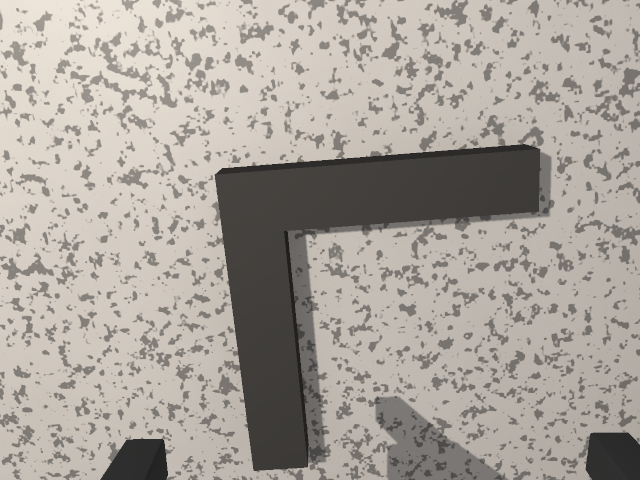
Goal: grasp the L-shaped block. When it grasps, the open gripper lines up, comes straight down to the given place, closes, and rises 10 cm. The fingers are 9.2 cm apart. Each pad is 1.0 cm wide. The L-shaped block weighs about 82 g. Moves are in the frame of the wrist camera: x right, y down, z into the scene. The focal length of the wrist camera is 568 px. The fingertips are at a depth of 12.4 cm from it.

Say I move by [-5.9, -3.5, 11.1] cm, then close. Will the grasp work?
Yes
